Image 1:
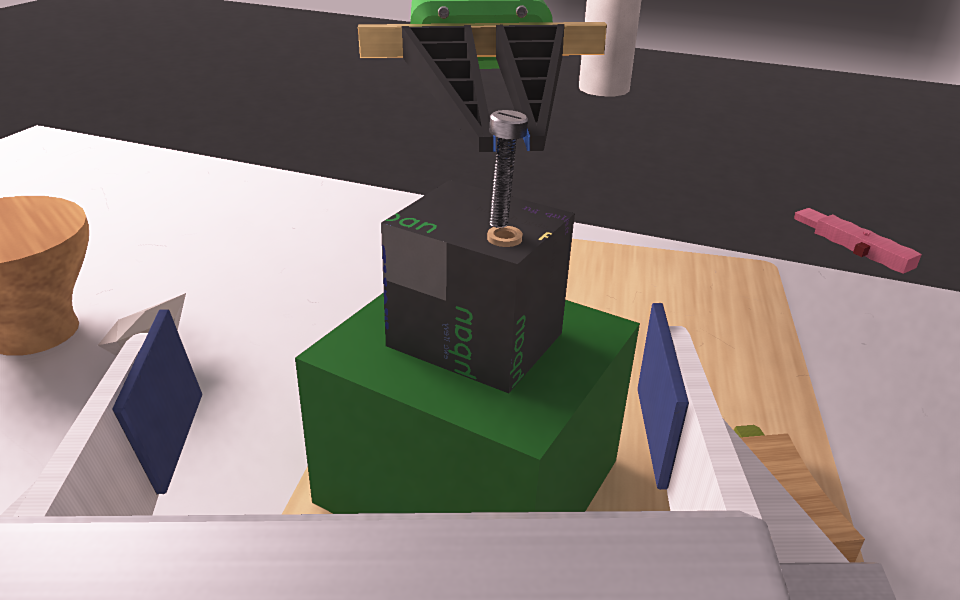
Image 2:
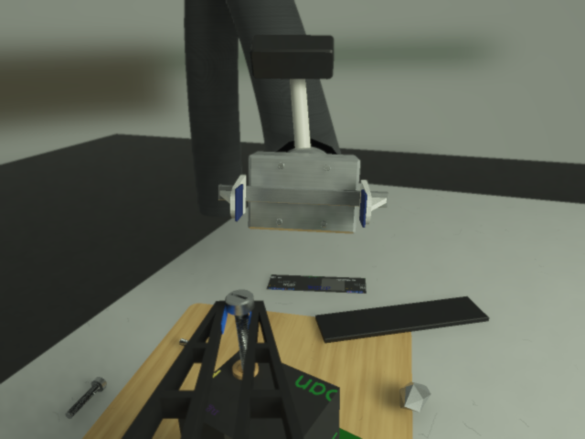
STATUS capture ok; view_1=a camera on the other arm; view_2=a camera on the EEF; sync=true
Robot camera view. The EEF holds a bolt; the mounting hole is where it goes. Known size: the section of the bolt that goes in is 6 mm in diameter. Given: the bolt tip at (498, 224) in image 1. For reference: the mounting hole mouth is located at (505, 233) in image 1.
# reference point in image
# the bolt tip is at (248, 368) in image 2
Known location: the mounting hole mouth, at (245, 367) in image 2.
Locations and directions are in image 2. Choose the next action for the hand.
Tilt the bolt's top 2° right, pivoting on its tip. Move the bolt 1 mm left and 3 mm to the far side. Then push it straight in.
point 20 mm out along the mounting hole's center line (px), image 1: (508, 175)
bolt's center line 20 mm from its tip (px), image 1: (504, 166)
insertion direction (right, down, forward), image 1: [-0.03, 0.85, 0.53]
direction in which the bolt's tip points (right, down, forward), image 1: [-0.08, 0.85, 0.53]
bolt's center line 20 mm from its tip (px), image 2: (243, 329)
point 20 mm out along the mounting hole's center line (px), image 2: (242, 329)
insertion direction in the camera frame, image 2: [0.03, 0.93, 0.37]
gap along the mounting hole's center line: 2 mm
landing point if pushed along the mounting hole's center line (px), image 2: (249, 371)
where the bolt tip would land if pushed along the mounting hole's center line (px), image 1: (498, 229)

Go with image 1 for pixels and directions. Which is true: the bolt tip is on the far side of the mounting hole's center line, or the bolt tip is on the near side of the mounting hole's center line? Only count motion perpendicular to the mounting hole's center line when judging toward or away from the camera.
far side

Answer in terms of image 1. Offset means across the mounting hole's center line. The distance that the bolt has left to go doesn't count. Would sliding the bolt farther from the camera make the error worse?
Yes
